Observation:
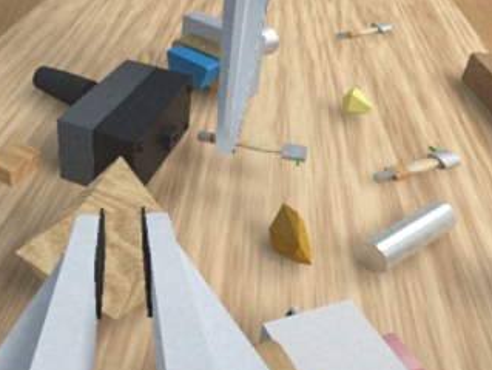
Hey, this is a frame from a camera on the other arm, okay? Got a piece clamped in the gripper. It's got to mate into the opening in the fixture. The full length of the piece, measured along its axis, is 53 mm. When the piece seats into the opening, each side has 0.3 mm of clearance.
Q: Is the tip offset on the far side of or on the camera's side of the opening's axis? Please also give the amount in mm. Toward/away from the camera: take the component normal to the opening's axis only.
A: Hard to tell from this view: somewhere between 9.0 mm to the camera's side and 3.0 mm to the far side. A closer look or another angle would help.

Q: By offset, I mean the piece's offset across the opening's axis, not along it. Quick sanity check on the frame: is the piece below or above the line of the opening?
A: Above

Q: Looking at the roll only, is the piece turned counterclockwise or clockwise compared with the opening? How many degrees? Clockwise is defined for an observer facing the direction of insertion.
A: Can't tell exactly from this view: somewhere between 50° clockwise and 26° counterclockwise. I'd look again from closer, or from another side.

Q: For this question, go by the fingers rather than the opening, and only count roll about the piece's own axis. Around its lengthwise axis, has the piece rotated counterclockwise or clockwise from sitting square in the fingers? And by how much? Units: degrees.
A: Can't tell exactly from this view: probably between 44° clockwise and 32° counterclockwise. I'd look again from closer, or from another side.

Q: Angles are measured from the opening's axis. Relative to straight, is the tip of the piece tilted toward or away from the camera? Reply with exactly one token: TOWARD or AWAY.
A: TOWARD

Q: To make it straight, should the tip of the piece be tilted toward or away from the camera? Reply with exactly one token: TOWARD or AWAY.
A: AWAY

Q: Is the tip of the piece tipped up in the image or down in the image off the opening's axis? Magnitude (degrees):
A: Down, 6°
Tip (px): x=198, y=135
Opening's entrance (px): x=174, y=139
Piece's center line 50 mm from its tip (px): x=300, y=153
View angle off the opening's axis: 73°
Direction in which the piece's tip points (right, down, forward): [-0.95, -0.16, 0.28]
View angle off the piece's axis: 81°
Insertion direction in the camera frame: [-0.89, -0.25, 0.37]
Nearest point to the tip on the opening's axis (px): x=197, y=145
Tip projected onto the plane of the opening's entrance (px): x=175, y=129
